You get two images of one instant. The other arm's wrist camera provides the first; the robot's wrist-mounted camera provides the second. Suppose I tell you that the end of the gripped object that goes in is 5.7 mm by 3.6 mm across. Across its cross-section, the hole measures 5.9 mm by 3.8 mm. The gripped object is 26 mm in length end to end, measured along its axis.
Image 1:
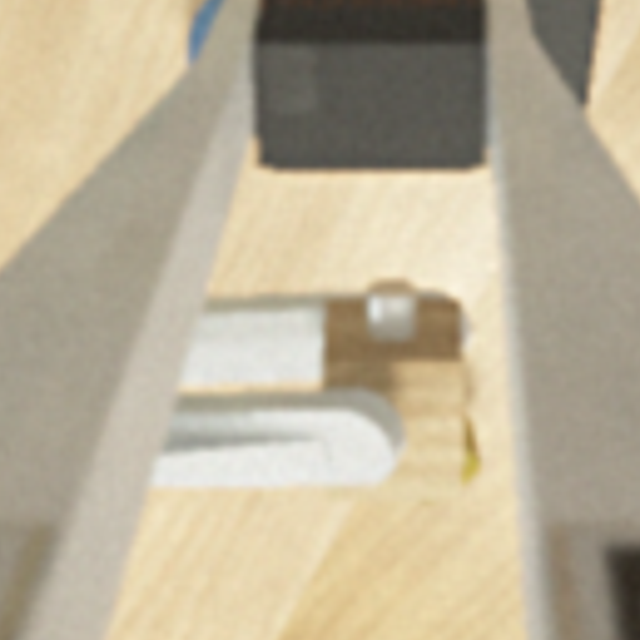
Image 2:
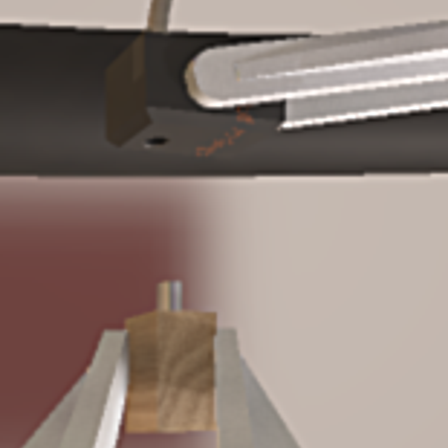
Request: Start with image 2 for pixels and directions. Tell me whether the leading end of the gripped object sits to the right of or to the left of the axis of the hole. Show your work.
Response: Tip at (169, 283), hole at (156, 142)
Gap along the axis ≈ 26.5 mm
Pushed straight in, it lands at (167, 140)
Its miss has a component of 11.2 px to the right
Scale that way ≈ 5.41 px/mm
Offset = 11.2 / 5.41 = 2.1 mm
Answer: Right

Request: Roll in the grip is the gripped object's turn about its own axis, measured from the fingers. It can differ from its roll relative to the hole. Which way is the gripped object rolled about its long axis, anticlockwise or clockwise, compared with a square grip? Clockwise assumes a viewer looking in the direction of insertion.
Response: Clockwise
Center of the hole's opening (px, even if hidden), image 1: (403, 77)
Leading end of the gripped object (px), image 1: (392, 288)
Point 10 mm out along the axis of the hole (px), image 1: (404, 155)
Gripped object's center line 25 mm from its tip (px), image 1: (394, 461)
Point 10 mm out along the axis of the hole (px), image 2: (157, 194)
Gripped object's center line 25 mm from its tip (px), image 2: (171, 426)
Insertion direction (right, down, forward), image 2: [-0.02, -0.98, 0.21]
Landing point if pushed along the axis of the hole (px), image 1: (389, 85)
